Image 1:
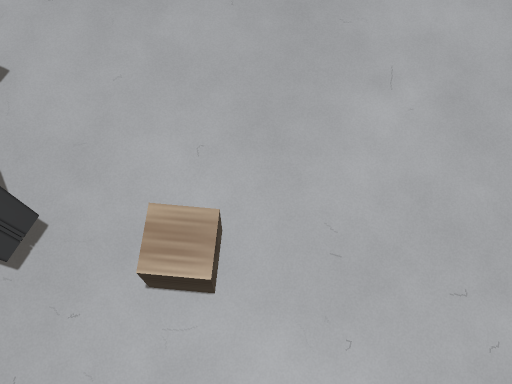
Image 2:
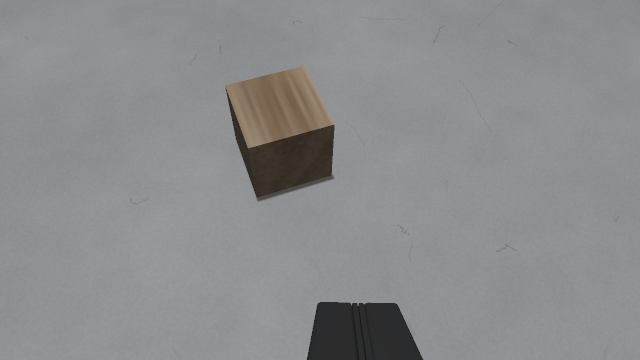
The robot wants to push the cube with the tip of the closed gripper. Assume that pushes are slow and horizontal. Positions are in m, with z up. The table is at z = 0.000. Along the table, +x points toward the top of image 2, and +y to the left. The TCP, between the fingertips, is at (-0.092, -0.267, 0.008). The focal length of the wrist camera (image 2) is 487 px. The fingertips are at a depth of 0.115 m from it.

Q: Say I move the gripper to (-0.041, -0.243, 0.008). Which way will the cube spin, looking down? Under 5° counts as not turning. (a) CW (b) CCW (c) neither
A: a

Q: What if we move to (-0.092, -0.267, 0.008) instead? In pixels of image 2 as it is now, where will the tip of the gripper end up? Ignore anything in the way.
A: (356, 325)

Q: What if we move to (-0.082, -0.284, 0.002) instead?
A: (416, 291)

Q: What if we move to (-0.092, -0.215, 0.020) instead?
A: (118, 302)
